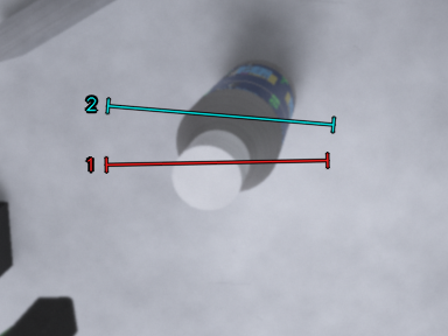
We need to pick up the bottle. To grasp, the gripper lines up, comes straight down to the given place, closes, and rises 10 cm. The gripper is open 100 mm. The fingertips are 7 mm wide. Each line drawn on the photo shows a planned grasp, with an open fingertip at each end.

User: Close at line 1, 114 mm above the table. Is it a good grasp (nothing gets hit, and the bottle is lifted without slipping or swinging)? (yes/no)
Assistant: yes
